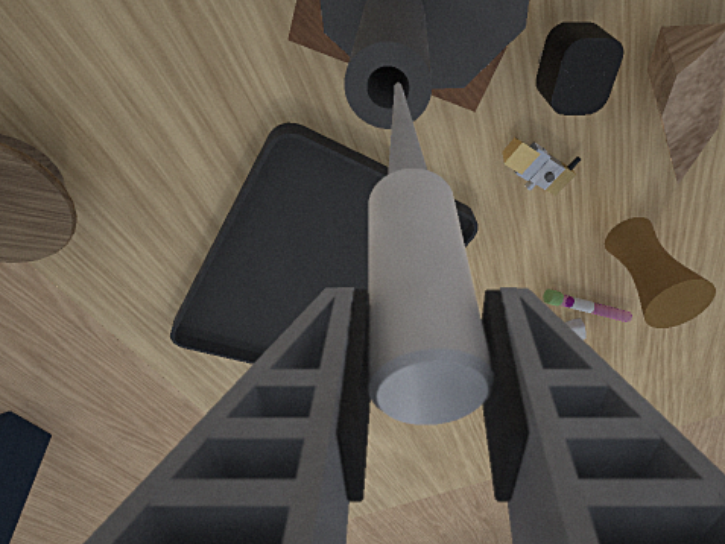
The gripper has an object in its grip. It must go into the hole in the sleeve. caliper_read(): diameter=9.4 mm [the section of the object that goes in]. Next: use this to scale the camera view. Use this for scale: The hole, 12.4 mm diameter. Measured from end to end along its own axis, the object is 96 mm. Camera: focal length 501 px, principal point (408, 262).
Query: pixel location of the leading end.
(398, 86)

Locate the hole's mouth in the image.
(388, 87)

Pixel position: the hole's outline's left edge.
(366, 85)

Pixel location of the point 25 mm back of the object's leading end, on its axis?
(403, 129)

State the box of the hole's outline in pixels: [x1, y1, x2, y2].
[366, 65, 409, 108]

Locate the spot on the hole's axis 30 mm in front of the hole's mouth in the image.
(384, 132)

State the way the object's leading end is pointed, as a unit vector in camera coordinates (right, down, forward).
[-0.06, -0.66, 0.75]

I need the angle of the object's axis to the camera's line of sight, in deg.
22 degrees

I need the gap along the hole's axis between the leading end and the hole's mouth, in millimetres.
11 mm

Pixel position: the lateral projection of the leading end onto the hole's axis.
(386, 102)

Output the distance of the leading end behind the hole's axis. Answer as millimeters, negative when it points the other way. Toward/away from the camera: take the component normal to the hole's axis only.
-5

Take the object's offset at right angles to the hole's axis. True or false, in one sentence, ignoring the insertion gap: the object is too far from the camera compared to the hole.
False, it is not too far from the camera.

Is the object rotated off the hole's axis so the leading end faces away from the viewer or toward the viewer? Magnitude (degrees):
Toward, 2 degrees

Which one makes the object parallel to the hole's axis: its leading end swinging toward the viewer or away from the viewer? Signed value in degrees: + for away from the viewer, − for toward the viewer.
2

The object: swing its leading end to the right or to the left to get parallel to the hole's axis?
Right

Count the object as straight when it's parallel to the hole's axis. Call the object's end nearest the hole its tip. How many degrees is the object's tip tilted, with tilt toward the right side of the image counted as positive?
-4°

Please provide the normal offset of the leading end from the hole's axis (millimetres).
5 mm
